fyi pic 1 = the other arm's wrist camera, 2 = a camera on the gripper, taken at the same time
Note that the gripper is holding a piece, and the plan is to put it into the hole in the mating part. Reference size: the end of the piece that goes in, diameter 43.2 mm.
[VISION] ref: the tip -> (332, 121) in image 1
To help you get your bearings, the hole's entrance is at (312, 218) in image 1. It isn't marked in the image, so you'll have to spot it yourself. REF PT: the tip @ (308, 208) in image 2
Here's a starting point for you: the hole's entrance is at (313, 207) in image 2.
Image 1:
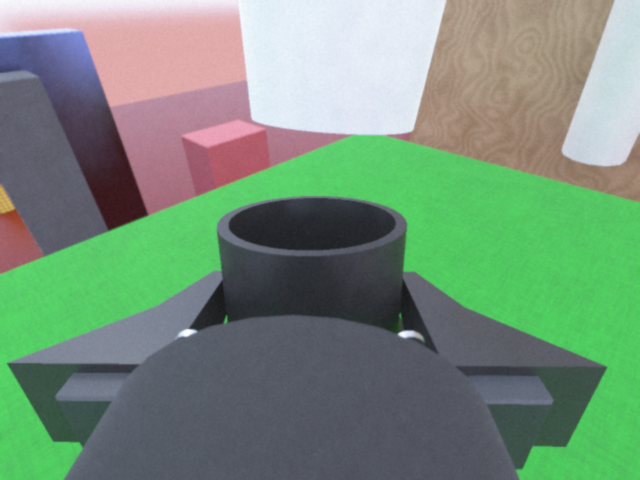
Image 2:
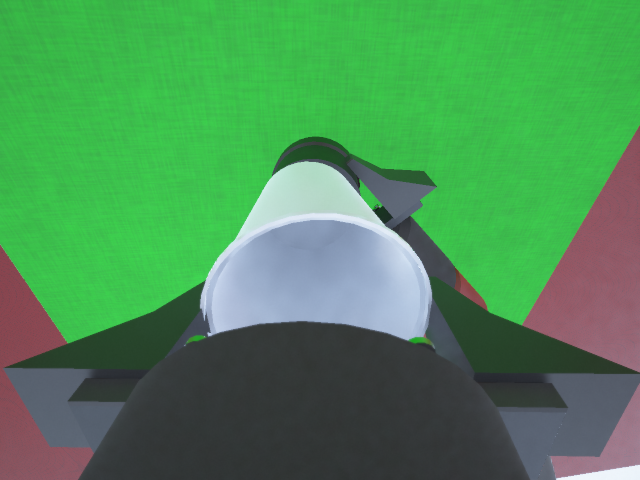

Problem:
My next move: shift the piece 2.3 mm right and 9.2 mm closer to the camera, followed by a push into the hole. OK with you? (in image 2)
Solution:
Not yet. That move goes the wrong way. Swing the piece's back end 5 deg left, pivoting on its tip. Shift the piece 2.3 mm right and 9.2 mm farther from the camera. Then push it straight in.

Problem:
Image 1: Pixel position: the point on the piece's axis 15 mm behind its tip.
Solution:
(336, 60)

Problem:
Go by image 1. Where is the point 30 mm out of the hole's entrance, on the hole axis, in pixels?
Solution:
(310, 103)

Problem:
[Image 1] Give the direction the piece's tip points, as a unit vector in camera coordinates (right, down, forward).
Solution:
[-0.06, 0.91, 0.41]

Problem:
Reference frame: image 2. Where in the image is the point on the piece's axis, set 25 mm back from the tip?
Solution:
(310, 233)

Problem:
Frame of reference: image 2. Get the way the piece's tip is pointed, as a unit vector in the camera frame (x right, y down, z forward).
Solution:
[-0.08, -0.45, 0.89]

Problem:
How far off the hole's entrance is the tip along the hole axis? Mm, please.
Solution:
25.2 mm

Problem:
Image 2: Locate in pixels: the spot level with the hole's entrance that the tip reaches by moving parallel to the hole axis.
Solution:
(310, 190)

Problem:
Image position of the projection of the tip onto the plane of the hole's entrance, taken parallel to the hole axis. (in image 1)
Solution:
(332, 210)

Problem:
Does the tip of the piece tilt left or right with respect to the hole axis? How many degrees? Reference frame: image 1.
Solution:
4 deg left

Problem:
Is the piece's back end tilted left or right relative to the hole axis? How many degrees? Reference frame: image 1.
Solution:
4 deg right

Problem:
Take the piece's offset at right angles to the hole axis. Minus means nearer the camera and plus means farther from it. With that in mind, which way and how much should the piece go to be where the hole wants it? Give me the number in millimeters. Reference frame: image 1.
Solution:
-7.6 mm
